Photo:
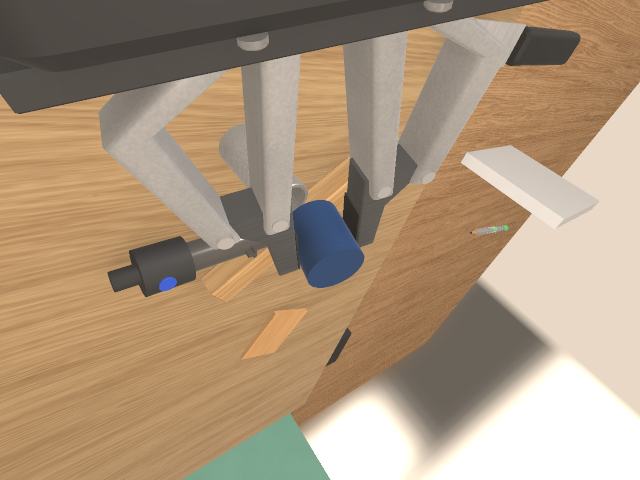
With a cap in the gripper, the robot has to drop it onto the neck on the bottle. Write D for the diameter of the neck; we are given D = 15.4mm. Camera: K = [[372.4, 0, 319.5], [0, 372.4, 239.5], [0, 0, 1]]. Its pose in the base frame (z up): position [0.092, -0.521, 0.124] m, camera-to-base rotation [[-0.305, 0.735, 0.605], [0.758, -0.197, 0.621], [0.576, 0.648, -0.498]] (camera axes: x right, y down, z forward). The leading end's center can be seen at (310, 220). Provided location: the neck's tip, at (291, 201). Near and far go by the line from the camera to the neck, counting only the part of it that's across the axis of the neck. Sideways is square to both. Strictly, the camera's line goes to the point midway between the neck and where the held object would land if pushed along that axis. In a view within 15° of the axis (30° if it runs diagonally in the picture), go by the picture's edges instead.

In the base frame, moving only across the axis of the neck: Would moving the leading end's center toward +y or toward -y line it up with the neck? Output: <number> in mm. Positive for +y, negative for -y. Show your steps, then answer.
Move to the right ≈ -0.7 mm, along [-0.73, 0.69, 0.00]
Move further from the camera ≈ -5.6 mm, along [0.69, 0.73, 0.00]
y: -0.7 × 0.69 + -5.6 × 0.73 = -4.6 mm
=> -4.6
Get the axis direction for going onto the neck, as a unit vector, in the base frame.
[0.00, 0.00, -1.00]
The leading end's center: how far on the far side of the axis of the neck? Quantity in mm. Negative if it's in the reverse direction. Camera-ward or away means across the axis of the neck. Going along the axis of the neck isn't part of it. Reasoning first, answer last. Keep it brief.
Leading end at (310, 220), neck at (291, 201)
Gap along the axis ≈ 8.1 mm
Pushed straight on, it lands at (298, 206)
Its miss has a component of 9.0 px further from the camera
Scale that way ≈ 1.6 px/mm
Offset = 9.0 / 1.6 = 5.6 mm
=> +5.6
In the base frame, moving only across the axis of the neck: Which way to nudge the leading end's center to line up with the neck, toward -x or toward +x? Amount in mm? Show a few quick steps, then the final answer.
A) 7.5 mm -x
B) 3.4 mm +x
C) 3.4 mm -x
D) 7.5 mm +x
Move to the right ≈ -0.7 mm, along [-0.73, 0.69, 0.00]
Move further from the camera ≈ -5.6 mm, along [0.69, 0.73, 0.00]
x: -0.7 × -0.73 + -5.6 × 0.69 = -3.4 mm
=> C
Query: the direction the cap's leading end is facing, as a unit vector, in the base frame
[-0.09, 0.19, -0.98]
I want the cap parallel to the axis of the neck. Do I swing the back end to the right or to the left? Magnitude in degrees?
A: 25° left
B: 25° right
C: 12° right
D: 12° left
C
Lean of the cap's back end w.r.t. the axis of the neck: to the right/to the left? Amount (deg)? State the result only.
12° left
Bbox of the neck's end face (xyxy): [272, 184, 308, 217]
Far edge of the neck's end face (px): (299, 210)
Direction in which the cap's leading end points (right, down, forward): [-0.39, -0.74, 0.55]
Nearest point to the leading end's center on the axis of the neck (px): (303, 215)
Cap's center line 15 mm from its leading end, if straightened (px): (334, 246)
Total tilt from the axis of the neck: 12°
